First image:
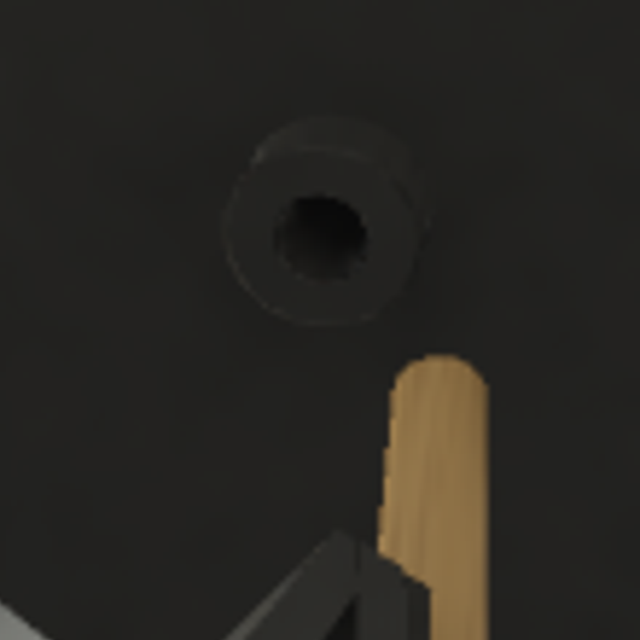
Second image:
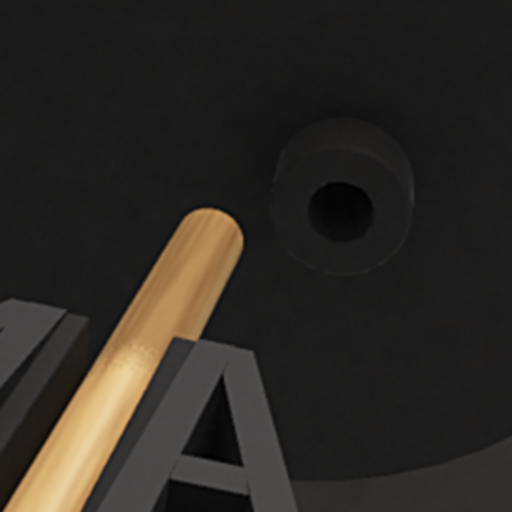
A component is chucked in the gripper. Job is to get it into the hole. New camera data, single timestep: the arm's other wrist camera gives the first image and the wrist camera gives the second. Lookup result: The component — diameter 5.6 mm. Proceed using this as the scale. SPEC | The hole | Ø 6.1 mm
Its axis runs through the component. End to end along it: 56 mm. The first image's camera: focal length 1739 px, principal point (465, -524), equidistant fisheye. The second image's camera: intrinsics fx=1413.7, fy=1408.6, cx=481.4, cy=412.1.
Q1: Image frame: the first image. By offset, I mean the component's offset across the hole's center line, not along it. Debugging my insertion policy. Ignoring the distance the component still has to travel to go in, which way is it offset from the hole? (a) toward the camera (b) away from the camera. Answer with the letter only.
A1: b

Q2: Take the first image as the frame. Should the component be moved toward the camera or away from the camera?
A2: toward the camera

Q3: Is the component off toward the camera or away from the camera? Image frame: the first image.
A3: away from the camera

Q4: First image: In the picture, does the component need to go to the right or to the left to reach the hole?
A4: It needs to go to the left.

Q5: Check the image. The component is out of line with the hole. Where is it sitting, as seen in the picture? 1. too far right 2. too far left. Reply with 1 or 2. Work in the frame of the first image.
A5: 1

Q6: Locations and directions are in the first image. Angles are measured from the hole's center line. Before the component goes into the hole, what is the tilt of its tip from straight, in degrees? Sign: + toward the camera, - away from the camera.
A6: +3°

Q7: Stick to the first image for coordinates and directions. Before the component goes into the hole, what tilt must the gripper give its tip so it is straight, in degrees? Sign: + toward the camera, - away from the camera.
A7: -3°

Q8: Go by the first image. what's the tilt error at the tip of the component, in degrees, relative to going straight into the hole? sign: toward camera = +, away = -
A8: +3°

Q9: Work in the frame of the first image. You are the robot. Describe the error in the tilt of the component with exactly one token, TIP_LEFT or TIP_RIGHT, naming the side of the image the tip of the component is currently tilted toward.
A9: TIP_LEFT

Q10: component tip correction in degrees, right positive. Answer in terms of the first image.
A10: 5
